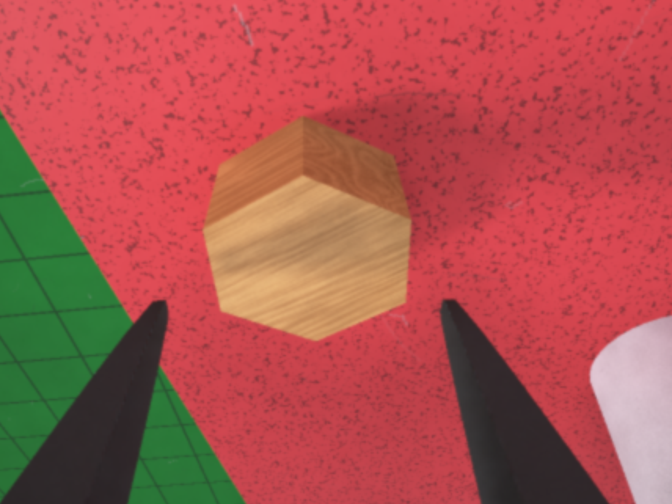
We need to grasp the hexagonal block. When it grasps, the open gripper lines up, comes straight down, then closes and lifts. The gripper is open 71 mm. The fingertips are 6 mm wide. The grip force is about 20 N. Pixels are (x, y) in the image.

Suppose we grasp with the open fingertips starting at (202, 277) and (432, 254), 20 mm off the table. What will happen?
It's held firmly, and lifts cleanly.
